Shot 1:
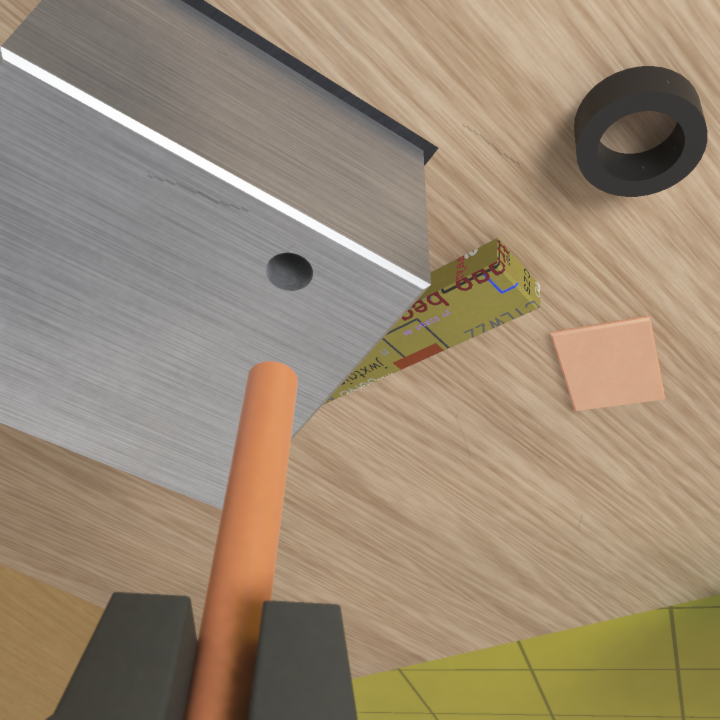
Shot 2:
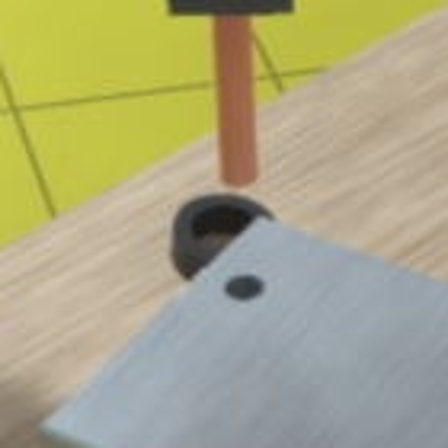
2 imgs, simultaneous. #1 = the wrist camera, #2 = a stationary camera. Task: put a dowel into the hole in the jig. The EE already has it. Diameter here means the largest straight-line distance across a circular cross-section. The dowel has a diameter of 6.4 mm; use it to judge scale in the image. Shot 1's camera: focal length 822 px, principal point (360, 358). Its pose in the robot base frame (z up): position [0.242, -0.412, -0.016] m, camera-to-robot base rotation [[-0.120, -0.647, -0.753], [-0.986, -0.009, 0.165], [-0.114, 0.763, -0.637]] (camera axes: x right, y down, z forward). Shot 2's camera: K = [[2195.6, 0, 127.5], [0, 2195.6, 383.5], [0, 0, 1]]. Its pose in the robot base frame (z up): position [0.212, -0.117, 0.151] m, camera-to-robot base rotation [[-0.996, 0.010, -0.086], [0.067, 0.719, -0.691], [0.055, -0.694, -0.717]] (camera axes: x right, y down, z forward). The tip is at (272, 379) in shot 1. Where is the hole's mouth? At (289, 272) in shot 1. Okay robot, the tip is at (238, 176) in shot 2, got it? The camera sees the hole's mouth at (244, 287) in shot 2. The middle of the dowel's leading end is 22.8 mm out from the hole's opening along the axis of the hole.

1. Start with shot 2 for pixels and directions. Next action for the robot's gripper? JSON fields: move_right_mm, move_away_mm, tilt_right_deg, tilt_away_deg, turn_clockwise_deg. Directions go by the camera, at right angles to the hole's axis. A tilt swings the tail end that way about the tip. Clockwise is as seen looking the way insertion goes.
{"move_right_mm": 0.0, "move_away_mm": 0.0, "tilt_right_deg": 0, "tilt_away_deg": 0, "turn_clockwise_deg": 0}
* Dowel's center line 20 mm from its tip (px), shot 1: (252, 508)
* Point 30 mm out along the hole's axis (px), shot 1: (266, 421)
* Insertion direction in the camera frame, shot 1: [0.03, -0.68, 0.74]
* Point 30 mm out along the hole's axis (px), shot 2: (237, 139)
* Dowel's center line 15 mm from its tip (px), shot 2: (234, 98)
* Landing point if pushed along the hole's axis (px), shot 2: (244, 287)
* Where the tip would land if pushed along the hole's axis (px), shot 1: (289, 271)
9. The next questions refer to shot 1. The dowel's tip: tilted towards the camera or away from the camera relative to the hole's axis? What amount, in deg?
0°
